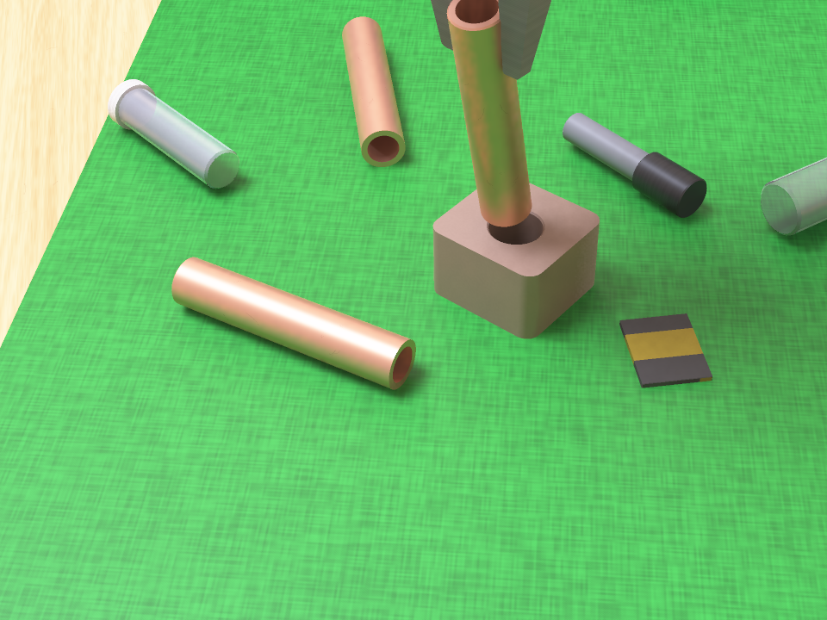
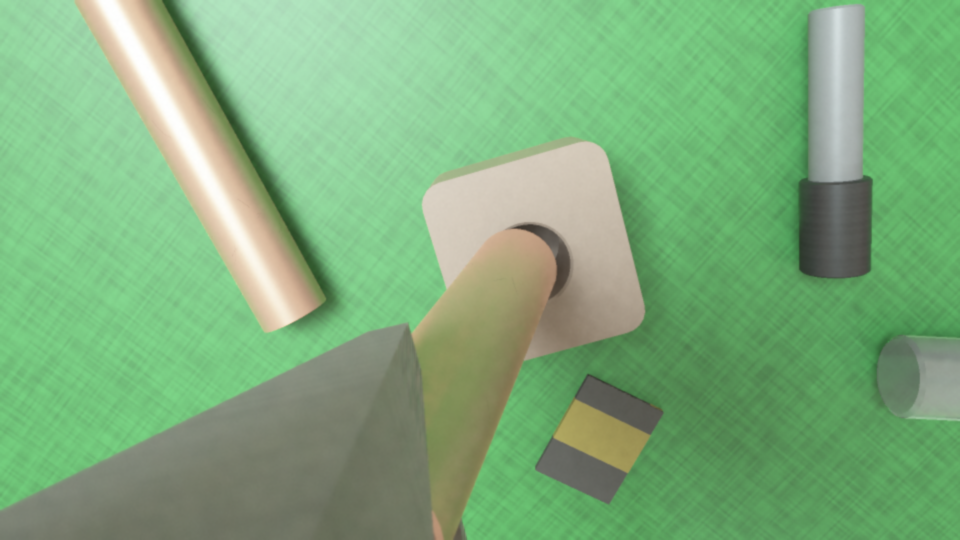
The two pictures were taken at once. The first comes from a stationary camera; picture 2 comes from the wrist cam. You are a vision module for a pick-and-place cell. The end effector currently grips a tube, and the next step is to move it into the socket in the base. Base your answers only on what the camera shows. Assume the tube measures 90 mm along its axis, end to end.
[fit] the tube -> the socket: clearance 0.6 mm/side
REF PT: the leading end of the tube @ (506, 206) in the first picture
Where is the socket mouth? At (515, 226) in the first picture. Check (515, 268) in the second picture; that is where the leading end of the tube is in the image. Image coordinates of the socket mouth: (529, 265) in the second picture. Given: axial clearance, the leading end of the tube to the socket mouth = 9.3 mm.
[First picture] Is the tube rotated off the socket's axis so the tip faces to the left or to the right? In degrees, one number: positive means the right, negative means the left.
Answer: 6
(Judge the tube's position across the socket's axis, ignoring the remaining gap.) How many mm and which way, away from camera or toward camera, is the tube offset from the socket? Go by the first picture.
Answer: 1 mm toward the camera.
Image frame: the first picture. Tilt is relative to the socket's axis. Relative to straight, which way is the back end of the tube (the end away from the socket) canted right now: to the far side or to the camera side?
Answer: Camera side
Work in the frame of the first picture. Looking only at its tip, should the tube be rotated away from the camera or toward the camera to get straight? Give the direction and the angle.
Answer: Toward the camera, 12°
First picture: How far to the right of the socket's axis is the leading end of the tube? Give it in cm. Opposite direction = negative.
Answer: -0.4
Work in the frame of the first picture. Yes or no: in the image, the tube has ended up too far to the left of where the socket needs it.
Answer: Yes
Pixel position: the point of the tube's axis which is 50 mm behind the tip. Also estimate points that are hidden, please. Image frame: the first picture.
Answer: (491, 104)
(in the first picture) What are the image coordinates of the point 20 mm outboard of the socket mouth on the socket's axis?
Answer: (517, 179)
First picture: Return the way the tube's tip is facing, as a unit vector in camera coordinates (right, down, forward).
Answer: [0.15, 0.58, 0.80]
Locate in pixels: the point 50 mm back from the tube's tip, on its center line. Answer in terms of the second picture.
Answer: (457, 369)
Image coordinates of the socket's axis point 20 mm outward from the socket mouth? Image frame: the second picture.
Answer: (535, 286)
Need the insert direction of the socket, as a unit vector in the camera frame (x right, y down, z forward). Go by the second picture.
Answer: [0.00, -0.21, 0.98]
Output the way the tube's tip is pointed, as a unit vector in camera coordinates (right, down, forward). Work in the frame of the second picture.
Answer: [0.22, -0.30, 0.93]
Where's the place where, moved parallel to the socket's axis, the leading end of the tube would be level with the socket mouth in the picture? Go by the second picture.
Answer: (514, 259)
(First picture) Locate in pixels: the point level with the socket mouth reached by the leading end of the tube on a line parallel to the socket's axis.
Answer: (505, 227)
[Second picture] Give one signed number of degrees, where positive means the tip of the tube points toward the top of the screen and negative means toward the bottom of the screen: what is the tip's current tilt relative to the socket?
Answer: 6
